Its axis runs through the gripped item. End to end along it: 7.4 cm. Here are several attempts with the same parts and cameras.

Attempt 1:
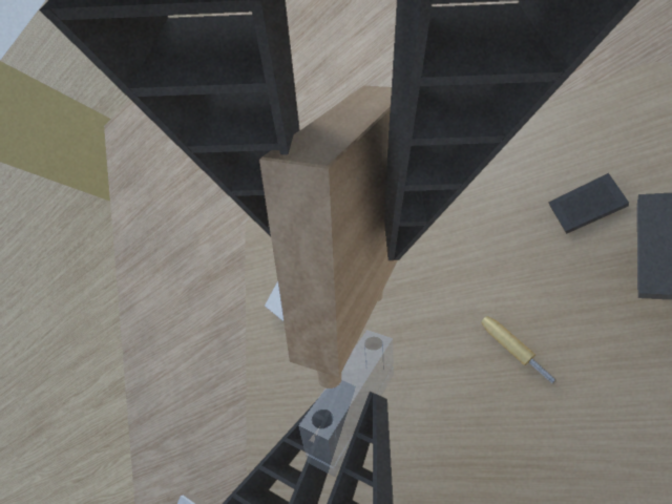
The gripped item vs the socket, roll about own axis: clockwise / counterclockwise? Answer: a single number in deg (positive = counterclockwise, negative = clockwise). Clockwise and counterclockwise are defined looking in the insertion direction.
+8
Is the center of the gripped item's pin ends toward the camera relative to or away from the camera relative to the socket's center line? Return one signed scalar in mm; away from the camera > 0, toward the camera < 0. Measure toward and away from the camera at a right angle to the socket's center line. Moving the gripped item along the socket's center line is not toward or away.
-5.6
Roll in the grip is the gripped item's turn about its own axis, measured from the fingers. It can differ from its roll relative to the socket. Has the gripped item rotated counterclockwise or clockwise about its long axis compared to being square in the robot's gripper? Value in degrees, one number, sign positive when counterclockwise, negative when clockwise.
-22
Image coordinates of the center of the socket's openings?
x=350, y=377
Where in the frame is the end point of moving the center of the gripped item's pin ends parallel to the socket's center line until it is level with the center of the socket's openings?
x=359, y=388
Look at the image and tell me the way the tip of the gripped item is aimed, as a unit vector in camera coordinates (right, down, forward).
[0.04, 0.82, 0.57]

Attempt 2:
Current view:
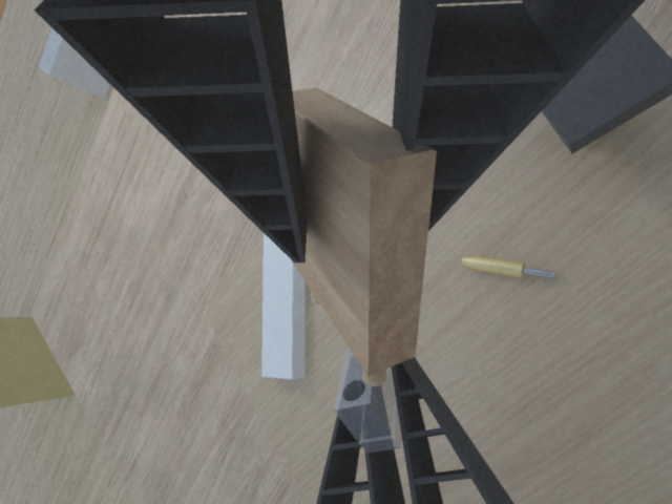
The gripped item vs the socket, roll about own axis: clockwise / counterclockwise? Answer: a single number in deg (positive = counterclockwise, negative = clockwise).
+34
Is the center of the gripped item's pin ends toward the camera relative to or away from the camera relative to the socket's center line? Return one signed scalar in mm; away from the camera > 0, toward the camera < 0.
-0.4
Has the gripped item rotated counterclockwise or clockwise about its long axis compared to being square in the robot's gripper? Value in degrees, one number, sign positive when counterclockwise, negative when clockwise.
+26
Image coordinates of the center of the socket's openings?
x=361, y=342
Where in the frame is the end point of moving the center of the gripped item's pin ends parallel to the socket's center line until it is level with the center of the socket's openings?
x=354, y=348
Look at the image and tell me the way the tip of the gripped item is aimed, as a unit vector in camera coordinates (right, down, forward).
[0.04, 0.82, 0.57]

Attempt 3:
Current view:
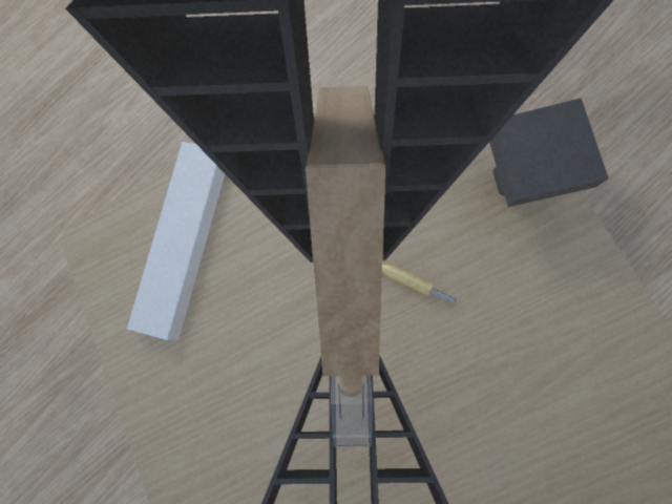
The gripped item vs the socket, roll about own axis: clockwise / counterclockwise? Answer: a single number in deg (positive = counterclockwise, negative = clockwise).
0
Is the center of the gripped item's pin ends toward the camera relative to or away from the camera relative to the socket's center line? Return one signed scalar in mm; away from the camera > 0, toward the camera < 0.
0.0
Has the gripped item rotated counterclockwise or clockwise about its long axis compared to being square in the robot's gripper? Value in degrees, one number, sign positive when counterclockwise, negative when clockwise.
0
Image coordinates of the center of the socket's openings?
x=349, y=336
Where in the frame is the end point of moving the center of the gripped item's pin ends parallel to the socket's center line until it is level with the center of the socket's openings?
x=349, y=336
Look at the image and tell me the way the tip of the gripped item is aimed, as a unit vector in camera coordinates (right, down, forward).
[0.04, 0.82, 0.57]

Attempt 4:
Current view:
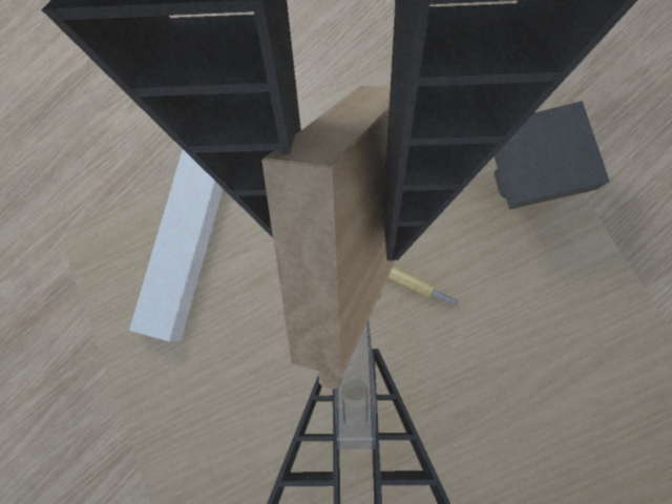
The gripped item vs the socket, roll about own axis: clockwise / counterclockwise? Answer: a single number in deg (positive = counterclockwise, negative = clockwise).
-21
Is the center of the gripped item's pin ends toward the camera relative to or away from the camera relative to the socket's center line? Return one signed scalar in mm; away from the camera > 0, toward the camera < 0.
-0.1
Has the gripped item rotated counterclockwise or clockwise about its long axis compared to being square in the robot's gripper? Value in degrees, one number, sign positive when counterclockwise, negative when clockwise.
-21
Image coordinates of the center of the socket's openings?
x=353, y=339
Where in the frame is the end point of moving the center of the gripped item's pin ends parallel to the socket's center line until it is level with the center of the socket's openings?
x=353, y=340
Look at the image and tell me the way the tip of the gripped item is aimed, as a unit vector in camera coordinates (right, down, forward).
[0.04, 0.82, 0.57]

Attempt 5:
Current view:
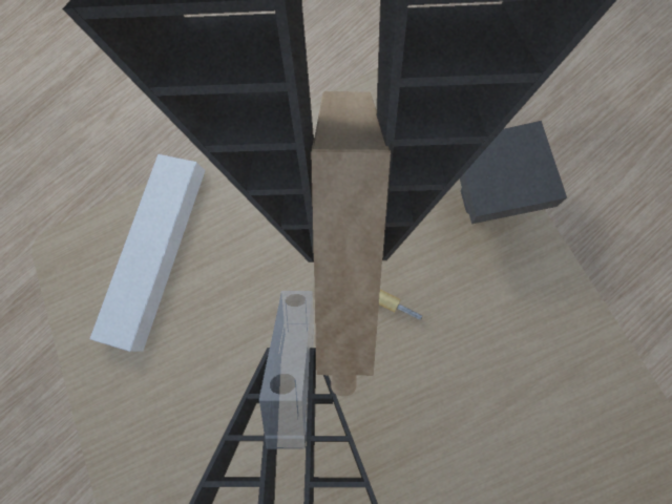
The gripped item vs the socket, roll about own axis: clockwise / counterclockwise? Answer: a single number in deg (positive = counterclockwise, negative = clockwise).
0
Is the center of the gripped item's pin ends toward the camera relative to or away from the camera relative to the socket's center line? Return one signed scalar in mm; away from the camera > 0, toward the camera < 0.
-3.0
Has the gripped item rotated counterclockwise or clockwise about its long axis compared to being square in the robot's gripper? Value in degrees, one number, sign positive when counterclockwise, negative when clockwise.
0
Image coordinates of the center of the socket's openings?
x=289, y=336
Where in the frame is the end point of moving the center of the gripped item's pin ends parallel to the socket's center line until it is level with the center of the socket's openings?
x=343, y=340
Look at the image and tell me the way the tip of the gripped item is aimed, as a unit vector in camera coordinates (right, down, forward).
[-0.01, 0.86, 0.51]

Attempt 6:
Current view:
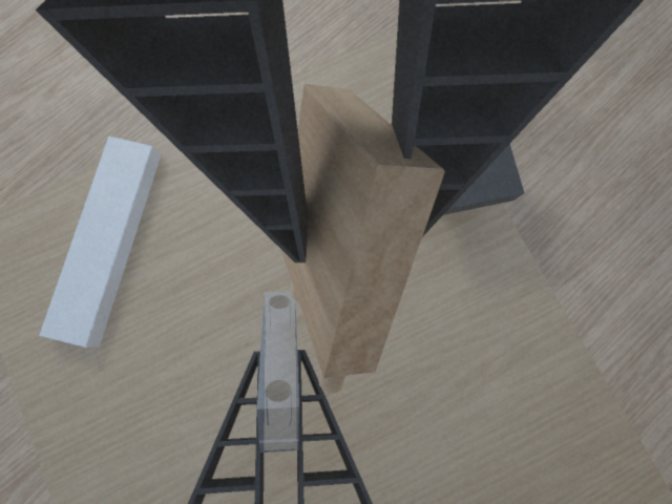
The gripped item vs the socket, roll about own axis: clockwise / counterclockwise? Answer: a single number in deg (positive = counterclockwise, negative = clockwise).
+11
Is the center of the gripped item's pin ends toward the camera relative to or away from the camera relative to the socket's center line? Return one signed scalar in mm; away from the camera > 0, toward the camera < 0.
-1.0
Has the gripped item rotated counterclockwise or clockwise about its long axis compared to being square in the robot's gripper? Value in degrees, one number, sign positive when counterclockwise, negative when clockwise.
+17
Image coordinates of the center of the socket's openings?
x=279, y=341
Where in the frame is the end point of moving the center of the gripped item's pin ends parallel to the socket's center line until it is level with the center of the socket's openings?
x=313, y=342
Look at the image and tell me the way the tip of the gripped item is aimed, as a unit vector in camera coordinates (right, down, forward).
[-0.18, 0.82, 0.54]

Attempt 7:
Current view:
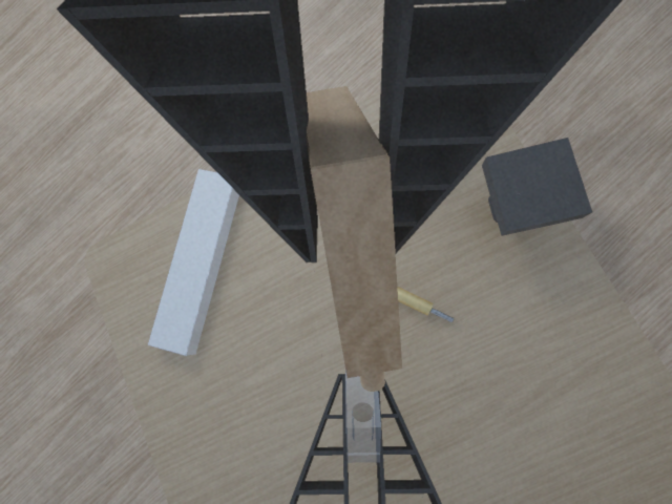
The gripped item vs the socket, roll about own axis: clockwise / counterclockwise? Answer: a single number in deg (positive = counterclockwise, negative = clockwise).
+7
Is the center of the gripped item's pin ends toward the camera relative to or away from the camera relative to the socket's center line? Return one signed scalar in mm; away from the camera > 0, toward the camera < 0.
-9.7
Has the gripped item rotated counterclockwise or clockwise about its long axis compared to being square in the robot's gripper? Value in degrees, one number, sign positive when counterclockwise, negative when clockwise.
+7
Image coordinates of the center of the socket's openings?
x=360, y=366
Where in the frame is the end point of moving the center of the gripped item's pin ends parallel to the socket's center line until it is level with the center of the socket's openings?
x=362, y=387
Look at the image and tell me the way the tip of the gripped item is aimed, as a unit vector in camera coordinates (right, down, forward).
[0.13, 0.82, 0.56]

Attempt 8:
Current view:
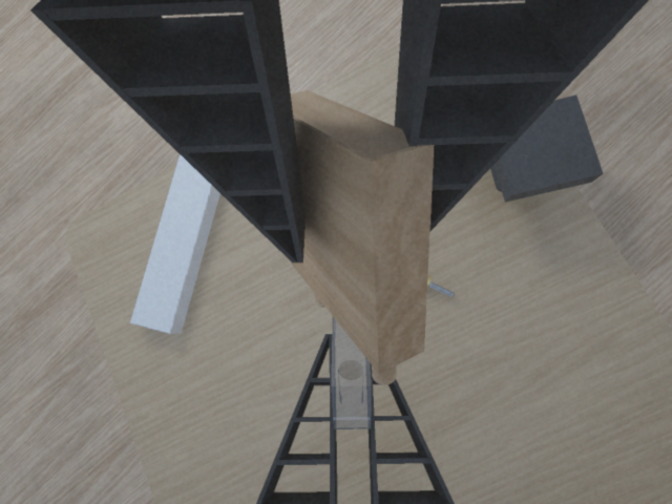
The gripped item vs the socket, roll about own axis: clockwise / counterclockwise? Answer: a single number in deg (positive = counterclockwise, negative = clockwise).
+28
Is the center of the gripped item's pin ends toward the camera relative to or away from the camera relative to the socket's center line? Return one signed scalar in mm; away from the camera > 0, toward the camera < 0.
-6.4
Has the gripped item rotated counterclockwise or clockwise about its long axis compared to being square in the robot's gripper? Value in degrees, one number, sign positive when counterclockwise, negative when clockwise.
+28
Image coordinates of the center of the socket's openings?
x=349, y=323
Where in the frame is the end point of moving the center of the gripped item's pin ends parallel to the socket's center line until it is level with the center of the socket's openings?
x=351, y=337
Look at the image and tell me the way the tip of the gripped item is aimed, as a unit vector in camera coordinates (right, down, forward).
[0.08, 0.83, 0.56]
